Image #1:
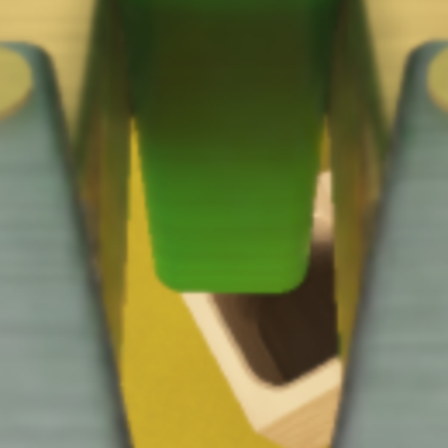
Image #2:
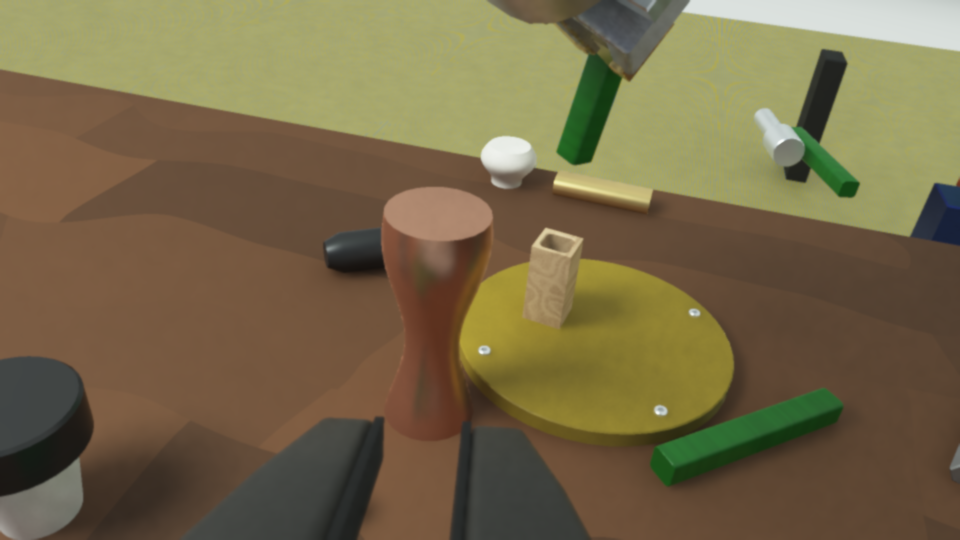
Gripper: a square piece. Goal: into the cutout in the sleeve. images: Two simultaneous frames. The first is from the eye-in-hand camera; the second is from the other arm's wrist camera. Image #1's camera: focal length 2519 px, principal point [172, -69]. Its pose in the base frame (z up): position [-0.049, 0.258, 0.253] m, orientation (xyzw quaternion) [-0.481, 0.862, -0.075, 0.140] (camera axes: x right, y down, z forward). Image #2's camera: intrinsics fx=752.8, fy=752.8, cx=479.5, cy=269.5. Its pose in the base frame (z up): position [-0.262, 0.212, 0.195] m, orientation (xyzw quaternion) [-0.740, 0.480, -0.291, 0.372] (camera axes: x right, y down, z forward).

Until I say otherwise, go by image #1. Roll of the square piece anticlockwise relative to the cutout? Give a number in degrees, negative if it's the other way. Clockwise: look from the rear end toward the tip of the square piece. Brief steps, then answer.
Across its tip, its midline runs from [153, 217] to [307, 217]
Matched to the cutout, that would run from [162, 253] to [297, 182]
So it's rolled about 28° clockwise
Answer: -28
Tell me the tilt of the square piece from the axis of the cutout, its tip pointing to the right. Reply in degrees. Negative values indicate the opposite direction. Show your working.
Tip at [230, 217]
30 mm back along its center line: [229, 95]
If it were straight, that would be at [155, 138]
The difference has a component of 73.1 px to the right
At about 16.65 px/mm, that's 73.1 / 16.65 = 4.4 mm
Its rear end leans asin(4.4 / 30) = 8° that way, so its tip points to the left
Answer: -8
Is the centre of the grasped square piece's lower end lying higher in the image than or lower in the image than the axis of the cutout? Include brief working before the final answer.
Tip at [230, 217], cutout at [292, 299]
Gap along the axis ≈ 36.6 mm
Pushed straight in, it lands at [294, 285]
Its miss has a component of 13.9 px toward the top of the picture
Scale that way ≈ 11.89 px/mm
Offset = 13.9 / 11.89 = 1.2 mm
Answer: higher
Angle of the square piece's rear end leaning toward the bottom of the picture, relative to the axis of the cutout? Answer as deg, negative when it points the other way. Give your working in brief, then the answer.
Tip at [230, 217]
30 mm back along its center line: [229, 95]
If it were straight, that would be at [155, 138]
The difference has a component of 41.3 px toward the top of the picture
At about 16.58 px/mm, that's 41.3 / 16.58 = 2.5 mm
Its rear end leans asin(2.5 / 30) = 5° that way, so its tip points toward the bottom of the picture
Answer: -5
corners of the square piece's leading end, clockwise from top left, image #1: [153, 143], [306, 142], [308, 293], [152, 293]
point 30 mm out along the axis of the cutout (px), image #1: [241, 247]
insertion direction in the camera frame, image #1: [0.17, 0.26, 0.95]
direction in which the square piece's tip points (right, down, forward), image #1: [0.02, 0.35, 0.94]
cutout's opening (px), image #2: [558, 242]
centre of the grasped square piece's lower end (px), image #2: [573, 156]
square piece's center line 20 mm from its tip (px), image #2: [590, 107]
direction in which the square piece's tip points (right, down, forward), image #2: [-0.23, 0.77, 0.59]
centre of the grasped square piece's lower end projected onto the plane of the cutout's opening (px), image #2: [560, 241]
